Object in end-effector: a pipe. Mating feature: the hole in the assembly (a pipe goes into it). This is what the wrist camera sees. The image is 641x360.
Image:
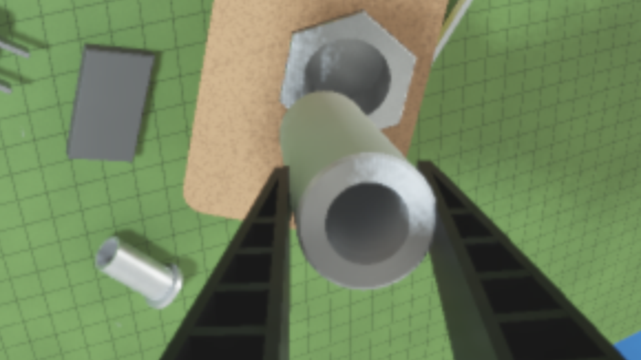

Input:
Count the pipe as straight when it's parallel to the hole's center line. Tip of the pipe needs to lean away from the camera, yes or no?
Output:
No
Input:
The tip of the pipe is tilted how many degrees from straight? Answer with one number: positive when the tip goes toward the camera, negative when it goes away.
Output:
-13°
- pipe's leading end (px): (323, 135)
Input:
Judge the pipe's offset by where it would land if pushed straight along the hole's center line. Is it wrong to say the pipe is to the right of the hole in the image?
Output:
Yes
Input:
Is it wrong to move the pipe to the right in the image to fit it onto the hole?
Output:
No
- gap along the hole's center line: 11 mm
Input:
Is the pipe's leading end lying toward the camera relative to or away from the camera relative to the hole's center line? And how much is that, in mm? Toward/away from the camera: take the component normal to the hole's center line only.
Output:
away, 12 mm
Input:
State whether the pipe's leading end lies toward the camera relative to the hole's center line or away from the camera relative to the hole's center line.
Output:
away
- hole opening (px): (347, 80)
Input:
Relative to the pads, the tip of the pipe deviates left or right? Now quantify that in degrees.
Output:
left, 4 deg
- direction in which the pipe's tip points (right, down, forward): [0.00, -0.17, 0.98]
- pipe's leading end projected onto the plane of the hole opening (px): (322, 120)
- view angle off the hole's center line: 20 deg
